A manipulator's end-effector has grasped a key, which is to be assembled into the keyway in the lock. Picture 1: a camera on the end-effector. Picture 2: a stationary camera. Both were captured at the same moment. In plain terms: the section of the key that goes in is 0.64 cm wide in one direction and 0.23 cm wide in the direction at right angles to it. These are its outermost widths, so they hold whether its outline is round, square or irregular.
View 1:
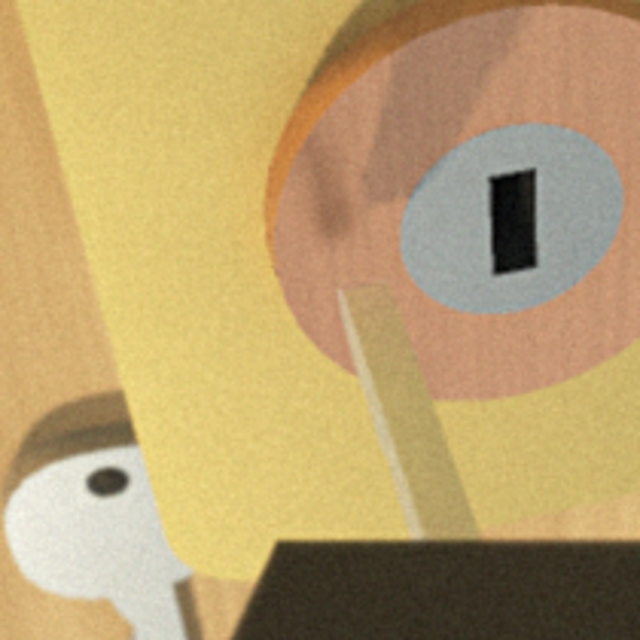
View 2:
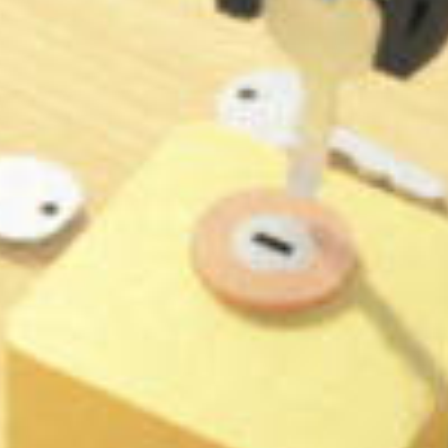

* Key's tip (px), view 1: [361, 299]
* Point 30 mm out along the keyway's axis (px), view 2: [285, 96]
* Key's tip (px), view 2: [300, 193]
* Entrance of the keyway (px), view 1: [513, 223]
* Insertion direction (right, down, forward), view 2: [-0.04, 0.76, 0.65]
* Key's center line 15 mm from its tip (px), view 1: [431, 501]
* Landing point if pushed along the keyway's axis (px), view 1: [347, 260]
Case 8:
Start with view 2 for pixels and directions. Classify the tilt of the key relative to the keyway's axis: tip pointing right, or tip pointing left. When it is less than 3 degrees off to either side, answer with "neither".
neither
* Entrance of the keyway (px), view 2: [272, 243]
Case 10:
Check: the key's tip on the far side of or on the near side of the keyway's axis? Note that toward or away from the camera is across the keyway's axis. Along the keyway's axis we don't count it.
Far side
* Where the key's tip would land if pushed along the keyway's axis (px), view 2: [299, 208]
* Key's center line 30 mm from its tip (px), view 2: [321, 45]
